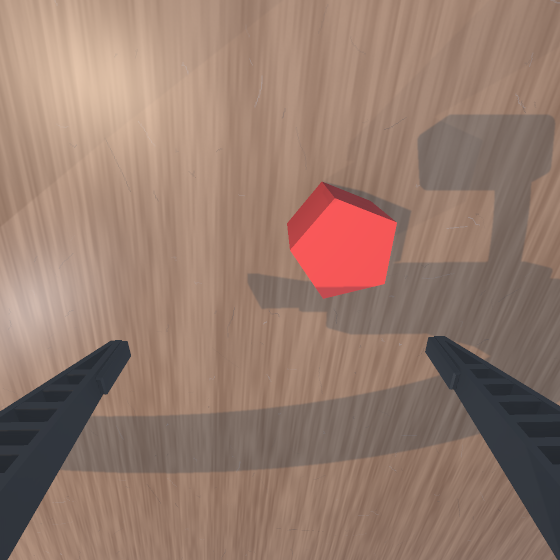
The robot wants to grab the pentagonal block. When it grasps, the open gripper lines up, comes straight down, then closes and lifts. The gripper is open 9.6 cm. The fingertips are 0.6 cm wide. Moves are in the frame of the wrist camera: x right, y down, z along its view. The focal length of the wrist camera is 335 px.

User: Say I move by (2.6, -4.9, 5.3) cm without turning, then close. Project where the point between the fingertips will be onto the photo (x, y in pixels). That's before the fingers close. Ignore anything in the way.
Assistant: (333, 222)

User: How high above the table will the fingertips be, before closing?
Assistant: 0.9 cm

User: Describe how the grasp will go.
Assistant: It's held firmly, and lifts cleanly.
